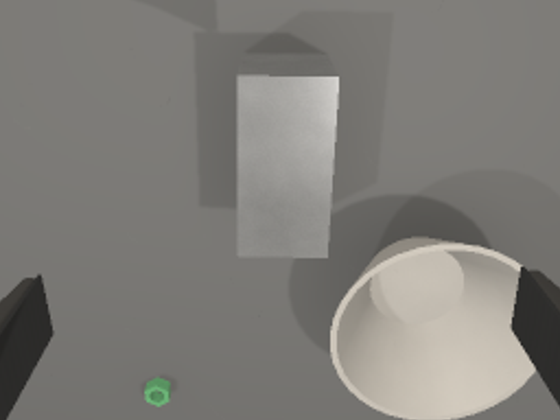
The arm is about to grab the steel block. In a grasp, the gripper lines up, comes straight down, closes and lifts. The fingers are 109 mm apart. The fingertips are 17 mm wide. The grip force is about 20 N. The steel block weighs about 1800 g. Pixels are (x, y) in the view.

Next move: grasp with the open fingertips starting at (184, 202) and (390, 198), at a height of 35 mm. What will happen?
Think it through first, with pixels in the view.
Way in: clear.
The fingers overlap it by 18 mm from their tips.
Width at the pads: 46 mm
Once gripped, the pads press on it head-on.
Weight: about 1800 g
Center of mass: (283, 152), 24 mm horizontally from the middle of where it's gripped
That's more twist than the pads can resist.
Answer: It swings in the fingers, since they grip too far from its center of mass.
